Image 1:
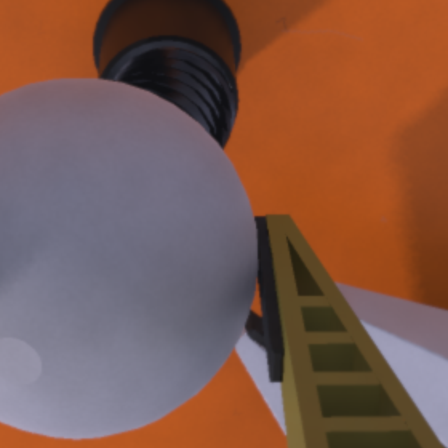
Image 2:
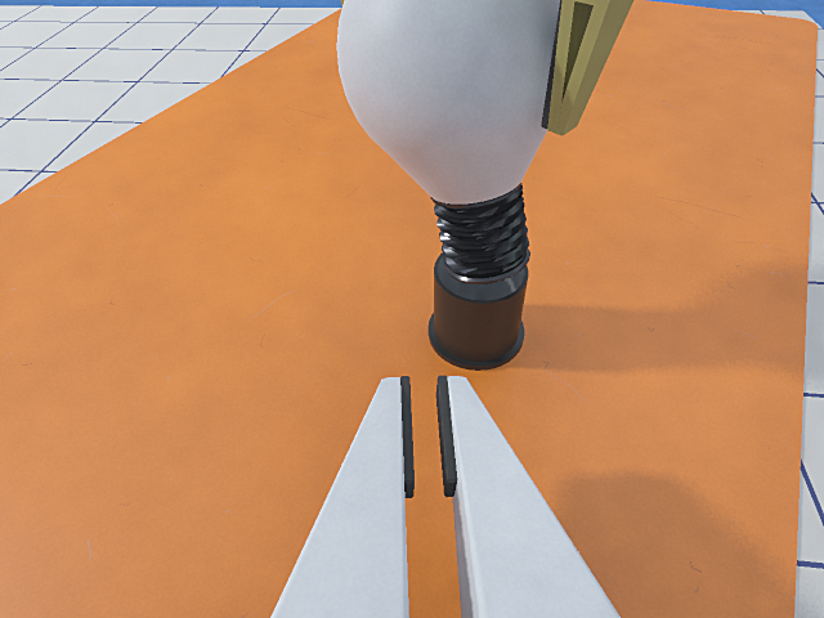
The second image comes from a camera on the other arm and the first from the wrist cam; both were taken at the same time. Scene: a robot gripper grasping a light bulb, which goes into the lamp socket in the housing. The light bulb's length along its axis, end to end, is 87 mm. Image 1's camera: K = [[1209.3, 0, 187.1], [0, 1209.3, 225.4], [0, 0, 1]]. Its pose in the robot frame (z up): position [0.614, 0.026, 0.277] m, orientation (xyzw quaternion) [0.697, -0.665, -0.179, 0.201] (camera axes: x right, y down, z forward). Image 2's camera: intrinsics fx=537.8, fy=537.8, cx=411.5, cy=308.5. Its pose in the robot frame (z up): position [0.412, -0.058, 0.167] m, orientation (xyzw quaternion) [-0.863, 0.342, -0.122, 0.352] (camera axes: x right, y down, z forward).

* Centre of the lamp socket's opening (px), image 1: (167, 102)
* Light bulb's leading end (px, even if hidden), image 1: (175, 104)
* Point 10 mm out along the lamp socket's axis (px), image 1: (167, 124)
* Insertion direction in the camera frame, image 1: [-0.02, -0.52, 0.86]
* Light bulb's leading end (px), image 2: (487, 262)
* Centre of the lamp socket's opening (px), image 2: (480, 269)
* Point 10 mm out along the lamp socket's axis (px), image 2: (482, 244)
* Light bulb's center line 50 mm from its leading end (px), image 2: (461, 93)
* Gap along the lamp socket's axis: 3.3 mm
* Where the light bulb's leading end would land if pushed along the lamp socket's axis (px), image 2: (486, 270)
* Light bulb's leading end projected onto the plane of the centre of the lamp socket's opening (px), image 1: (175, 97)
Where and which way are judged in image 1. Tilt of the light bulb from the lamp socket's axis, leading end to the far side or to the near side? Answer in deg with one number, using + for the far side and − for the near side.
+1
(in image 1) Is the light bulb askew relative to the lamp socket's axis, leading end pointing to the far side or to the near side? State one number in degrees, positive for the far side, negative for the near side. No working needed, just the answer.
+1
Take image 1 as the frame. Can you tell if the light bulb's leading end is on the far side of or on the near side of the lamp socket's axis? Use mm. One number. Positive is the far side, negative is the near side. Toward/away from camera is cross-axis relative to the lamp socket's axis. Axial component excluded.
-0.9
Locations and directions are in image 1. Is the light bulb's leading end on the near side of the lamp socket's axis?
Yes
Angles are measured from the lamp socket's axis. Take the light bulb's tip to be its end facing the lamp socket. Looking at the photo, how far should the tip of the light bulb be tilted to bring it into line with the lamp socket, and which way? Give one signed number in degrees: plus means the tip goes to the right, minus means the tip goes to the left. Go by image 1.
-15°
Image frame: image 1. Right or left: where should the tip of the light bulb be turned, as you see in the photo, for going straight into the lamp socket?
left
